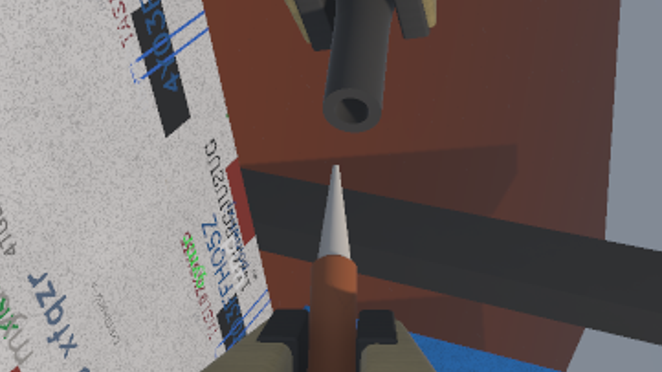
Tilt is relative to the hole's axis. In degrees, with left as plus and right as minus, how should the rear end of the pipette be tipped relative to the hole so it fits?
+5°

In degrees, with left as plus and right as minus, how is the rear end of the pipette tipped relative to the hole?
-5°

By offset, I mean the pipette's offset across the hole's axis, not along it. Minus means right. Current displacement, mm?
1.8 mm

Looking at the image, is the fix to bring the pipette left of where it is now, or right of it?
The fix is to bring it right.
